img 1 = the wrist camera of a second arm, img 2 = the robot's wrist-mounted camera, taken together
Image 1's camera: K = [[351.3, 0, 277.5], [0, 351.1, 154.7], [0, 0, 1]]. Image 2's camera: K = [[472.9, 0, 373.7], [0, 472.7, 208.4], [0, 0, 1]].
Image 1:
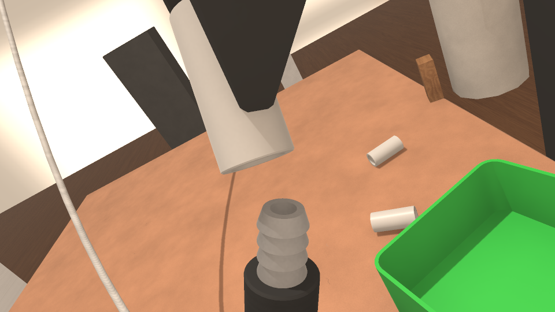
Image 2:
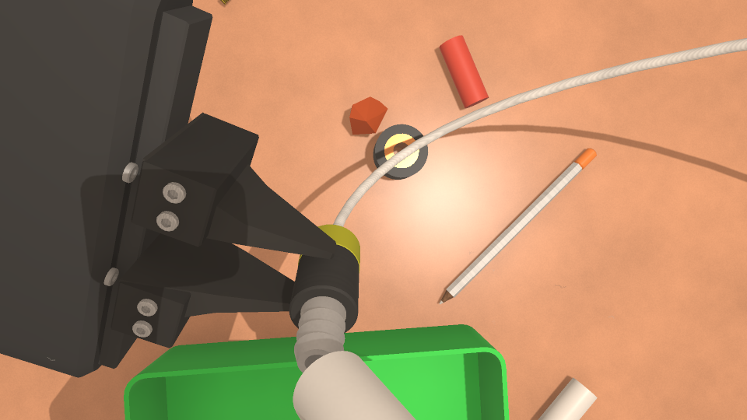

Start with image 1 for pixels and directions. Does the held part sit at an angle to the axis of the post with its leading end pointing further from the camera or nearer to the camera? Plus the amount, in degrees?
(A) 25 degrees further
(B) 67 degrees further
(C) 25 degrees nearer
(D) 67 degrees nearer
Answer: C
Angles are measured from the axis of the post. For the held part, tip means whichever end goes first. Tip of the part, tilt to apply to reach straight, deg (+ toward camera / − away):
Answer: -25°
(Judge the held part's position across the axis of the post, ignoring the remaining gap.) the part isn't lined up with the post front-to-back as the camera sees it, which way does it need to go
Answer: forward, toward the camera
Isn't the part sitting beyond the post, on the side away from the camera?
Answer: Yes
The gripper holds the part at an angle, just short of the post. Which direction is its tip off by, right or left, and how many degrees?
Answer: Right, 20 degrees
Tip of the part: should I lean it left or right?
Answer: Left.
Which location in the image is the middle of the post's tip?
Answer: (283,208)
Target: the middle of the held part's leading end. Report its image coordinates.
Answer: (258,162)
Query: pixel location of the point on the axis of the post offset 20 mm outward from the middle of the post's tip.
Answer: (285,121)
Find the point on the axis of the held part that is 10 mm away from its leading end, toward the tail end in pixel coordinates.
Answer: (243,119)
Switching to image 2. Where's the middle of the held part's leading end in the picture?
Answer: (330,386)
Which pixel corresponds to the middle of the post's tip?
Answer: (317,363)
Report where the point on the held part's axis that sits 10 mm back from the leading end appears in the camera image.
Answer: (352,416)
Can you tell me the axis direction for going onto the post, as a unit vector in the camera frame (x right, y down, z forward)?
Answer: [-0.01, -0.49, 0.87]
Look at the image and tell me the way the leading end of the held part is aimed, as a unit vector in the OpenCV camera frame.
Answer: [-0.51, -0.28, 0.82]
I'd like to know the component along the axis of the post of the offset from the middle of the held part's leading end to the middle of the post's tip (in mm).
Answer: 10.2 mm
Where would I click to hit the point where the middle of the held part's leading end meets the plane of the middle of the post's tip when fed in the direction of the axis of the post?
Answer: (333,349)
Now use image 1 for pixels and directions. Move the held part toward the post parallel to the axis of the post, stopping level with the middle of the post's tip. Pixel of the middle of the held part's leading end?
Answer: (258,203)
